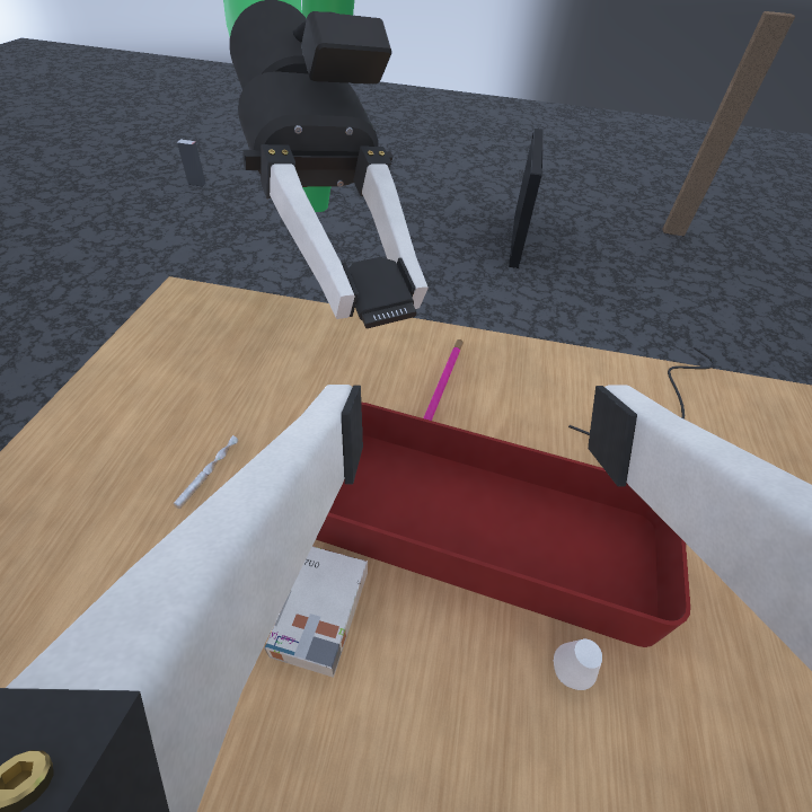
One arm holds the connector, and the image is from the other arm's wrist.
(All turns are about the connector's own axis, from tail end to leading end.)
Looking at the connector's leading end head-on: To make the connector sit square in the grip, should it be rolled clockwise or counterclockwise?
Clockwise
